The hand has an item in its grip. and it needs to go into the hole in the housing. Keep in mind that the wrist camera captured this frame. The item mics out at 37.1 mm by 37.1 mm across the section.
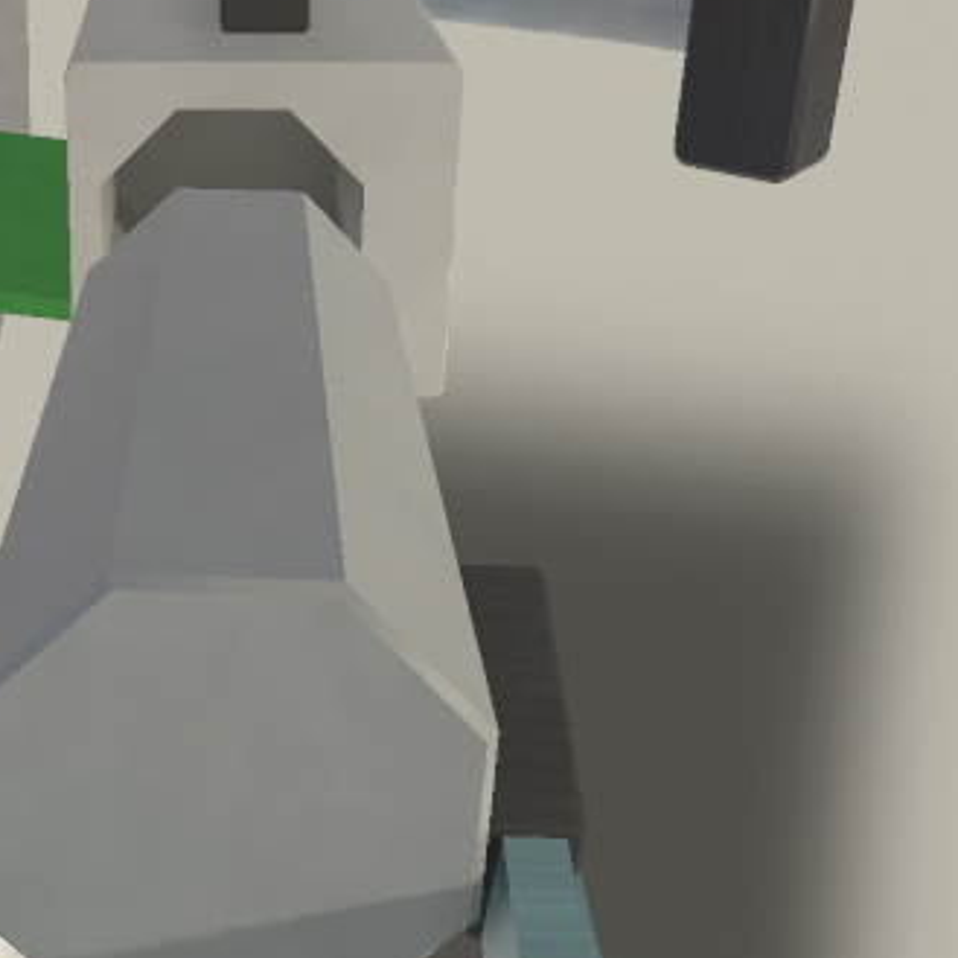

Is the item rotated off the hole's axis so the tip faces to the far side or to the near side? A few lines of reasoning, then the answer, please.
Tip at [235, 333]
50 mm back along its center line: [229, 494]
If it were straight, that would be at [244, 513]
The difference has a component of 18.8 px to the near side
At about 9.05 px/mm, that's 18.8 / 9.05 = 2.1 mm
Its rear end leans asin(2.1 / 50) = 2° that way, so its tip points to the far side
=> Far side
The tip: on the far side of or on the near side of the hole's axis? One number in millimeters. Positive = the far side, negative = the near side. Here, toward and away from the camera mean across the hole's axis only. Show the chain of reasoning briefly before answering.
Tip at [235, 333], hole at [231, 238]
Gap along the axis ≈ 49.2 mm
Pushed straight in, it lands at [229, 218]
Its miss has a component of 20.1 px to the near side
Scale that way ≈ 6.35 px/mm
Offset = 20.1 / 6.35 = 3.2 mm
=> -3.2
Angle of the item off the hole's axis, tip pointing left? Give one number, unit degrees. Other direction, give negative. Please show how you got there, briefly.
Tip at [235, 333]
50 mm back along its center line: [229, 494]
If it were straight, that would be at [244, 513]
The difference has a component of 13.6 px left
At about 10.11 px/mm, that's 13.6 / 10.11 = 1.3 mm
Its rear end leans asin(1.3 / 50) = 1° that way, so its tip points right
=> -1
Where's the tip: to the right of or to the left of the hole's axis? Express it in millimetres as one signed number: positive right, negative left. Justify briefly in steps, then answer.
Tip at [235, 333], hole at [231, 238]
Gap along the axis ≈ 49.2 mm
Pushed straight in, it lands at [229, 218]
Its miss has a component of 1.3 px left
Scale that way ≈ 6.59 px/mm
Offset = 1.3 / 6.59 = 0.2 mm
=> -0.2
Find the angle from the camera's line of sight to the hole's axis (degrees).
18 degrees
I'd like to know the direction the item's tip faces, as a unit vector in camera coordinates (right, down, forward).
[0.04, -0.39, 0.92]
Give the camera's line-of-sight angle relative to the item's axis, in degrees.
18 degrees
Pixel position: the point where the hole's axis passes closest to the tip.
[238, 357]
